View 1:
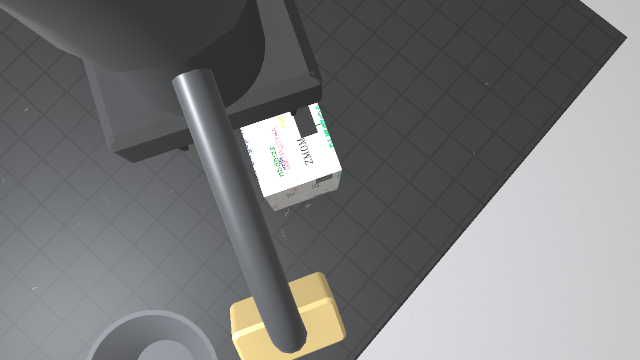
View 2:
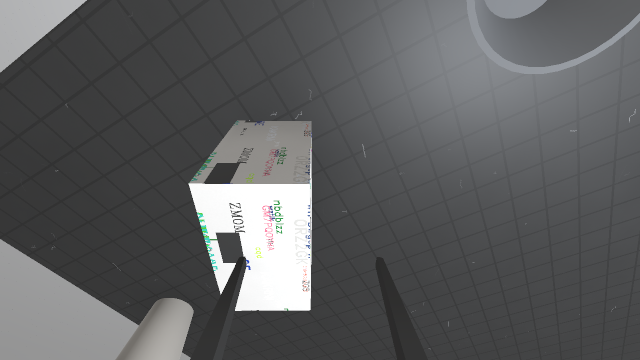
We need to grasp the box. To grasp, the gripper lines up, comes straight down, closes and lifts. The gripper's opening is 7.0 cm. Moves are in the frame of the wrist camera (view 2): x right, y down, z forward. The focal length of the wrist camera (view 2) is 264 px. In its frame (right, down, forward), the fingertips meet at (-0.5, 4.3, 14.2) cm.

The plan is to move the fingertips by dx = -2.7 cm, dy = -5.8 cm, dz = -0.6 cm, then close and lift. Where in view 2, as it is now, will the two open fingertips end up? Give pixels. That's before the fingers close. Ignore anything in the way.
(190, 150) and (326, 152)

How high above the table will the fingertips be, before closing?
5.9 cm

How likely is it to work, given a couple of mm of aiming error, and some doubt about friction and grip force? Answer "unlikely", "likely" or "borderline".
unlikely
